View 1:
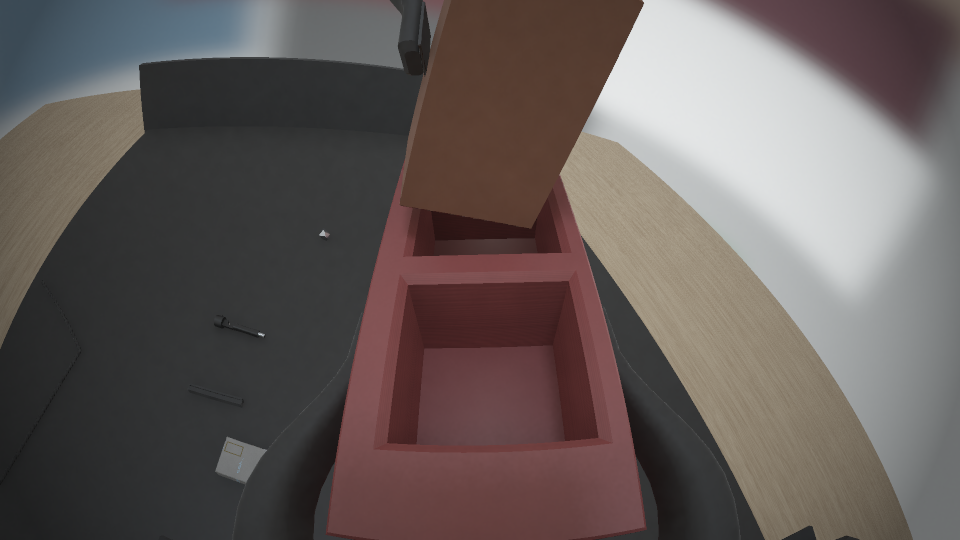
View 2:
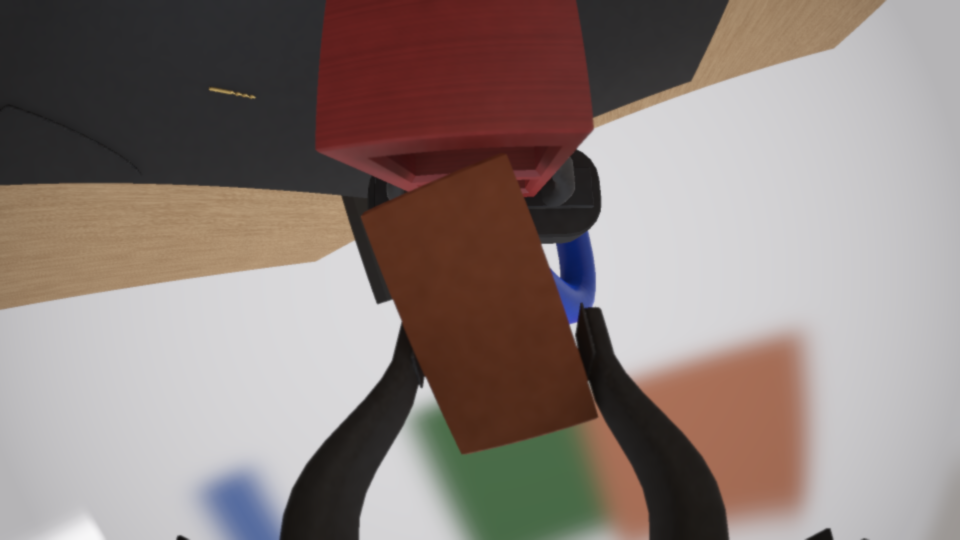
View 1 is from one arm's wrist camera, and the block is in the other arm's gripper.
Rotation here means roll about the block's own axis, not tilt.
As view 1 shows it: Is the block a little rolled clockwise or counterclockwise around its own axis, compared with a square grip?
Counterclockwise
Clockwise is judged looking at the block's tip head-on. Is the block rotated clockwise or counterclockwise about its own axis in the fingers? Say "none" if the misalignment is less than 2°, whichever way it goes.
Clockwise
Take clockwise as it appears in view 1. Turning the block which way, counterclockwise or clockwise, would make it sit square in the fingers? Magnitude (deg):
4.6° clockwise
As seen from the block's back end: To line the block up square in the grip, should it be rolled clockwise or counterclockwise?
Clockwise
